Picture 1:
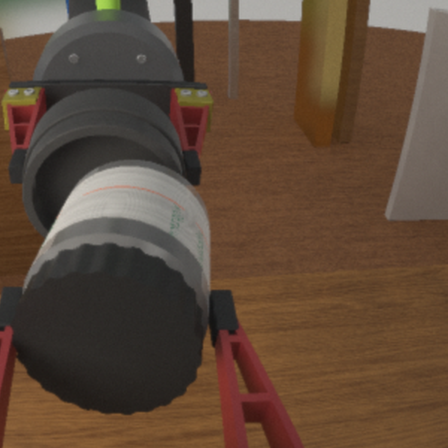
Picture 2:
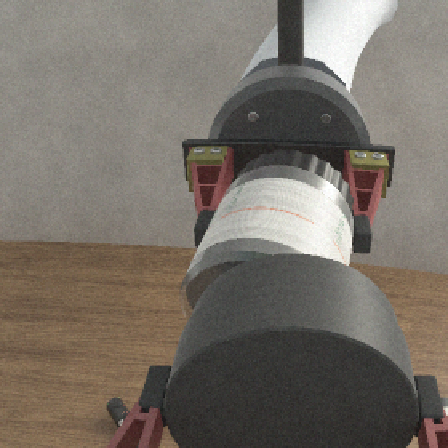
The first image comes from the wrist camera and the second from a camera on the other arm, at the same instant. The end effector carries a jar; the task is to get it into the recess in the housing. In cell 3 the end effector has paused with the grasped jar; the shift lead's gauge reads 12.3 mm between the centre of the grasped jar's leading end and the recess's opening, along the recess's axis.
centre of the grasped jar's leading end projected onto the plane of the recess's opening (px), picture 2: (252, 346)
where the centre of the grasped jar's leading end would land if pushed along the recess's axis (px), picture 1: (135, 205)
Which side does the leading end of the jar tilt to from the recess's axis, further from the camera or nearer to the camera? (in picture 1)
further
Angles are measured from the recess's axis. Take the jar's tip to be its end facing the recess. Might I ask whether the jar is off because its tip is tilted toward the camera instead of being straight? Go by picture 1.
No
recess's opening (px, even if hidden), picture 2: (293, 341)
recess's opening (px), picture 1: (103, 199)
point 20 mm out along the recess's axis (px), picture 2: (295, 299)
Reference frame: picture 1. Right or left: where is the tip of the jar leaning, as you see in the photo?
right
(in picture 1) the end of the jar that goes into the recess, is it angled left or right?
right
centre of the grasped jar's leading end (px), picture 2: (255, 319)
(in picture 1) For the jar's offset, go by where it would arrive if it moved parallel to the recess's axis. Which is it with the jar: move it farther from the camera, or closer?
Move it closer to the camera, 2.5 mm.
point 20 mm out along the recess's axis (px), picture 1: (101, 233)
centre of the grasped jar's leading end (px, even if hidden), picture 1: (136, 225)
